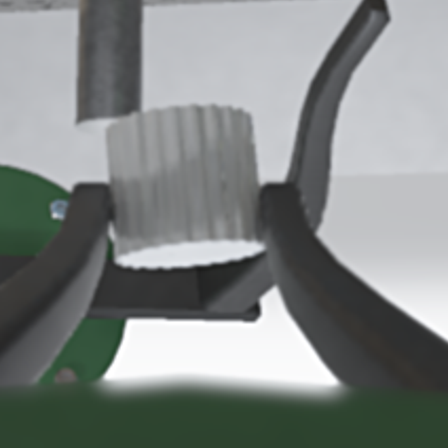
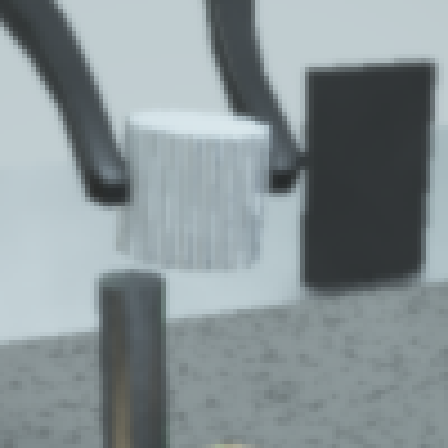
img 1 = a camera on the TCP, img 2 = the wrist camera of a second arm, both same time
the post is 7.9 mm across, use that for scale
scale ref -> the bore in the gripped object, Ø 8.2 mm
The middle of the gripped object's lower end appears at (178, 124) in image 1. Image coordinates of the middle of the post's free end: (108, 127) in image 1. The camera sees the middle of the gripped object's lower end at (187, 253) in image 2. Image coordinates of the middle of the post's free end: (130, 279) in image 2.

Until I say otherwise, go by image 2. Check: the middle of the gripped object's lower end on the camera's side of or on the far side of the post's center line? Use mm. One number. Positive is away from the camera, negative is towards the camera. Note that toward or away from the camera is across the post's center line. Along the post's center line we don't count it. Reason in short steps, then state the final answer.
Image 2: leading end at (187, 253), post at (130, 279)
Image 1: leading end at (178, 124), post at (108, 127)
Let g be the gap along the axis, d the offset away from image 2's camera, and s the offset to the right in image 2
s ≈ 6.6 mm
In image 2 it looks 2.9 mm out along the axis: 0.96 g + 0.27 d - 0.01 s = 2.9
In image 1 it looks -0.6 mm out along the axis: 0.97 g - 0.24 d + 0.05 s = -0.6
Solving: g = 0.9 mm, d = 7.7 mm
Answer: 7.7
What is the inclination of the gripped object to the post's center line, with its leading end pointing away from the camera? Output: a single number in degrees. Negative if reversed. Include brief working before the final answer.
If it were straight, the gripped object would be seen about 75° from end-on
It's seen about 76° from end-on
Its tail end leans 76 - 75 = 1° away from the camera, so its leading end points towards the camera
Answer: -1
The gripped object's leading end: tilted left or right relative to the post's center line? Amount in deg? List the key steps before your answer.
Leading end at (187, 253)
10 mm back along its center line: (194, 167)
If it were straight, that would be at (186, 167)
The difference has a component of 7.9 px right
At about 8.71 px/mm, that's 7.9 / 8.71 = 0.9 mm
Its tail end leans asin(0.9 / 10) = 5° that way, so its leading end points left
Answer: 5 deg left
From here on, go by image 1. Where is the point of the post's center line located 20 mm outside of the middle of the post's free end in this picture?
(105, 299)
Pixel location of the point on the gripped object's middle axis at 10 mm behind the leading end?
(186, 210)
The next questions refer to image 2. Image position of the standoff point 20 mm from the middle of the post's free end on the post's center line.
(125, 97)
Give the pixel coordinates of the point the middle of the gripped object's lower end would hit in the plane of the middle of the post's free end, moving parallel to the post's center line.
(187, 261)
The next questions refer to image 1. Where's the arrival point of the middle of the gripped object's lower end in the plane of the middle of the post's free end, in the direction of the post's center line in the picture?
(178, 116)
